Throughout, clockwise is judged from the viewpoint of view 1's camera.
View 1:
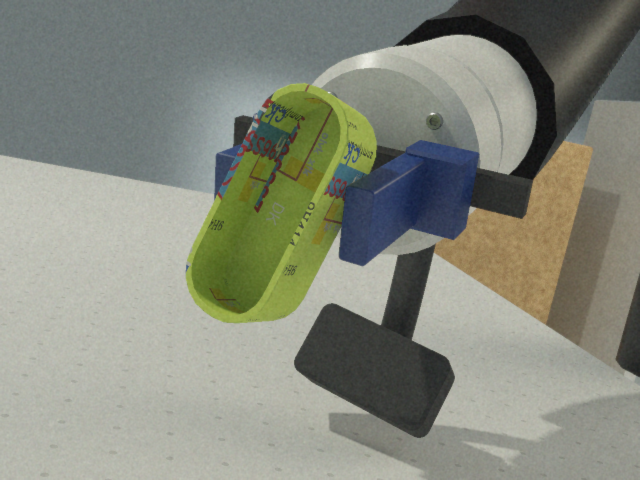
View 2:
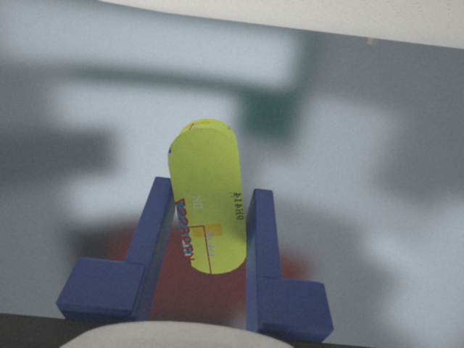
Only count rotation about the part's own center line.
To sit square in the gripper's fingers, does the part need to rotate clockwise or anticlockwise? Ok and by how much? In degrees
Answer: anticlockwise, 13°
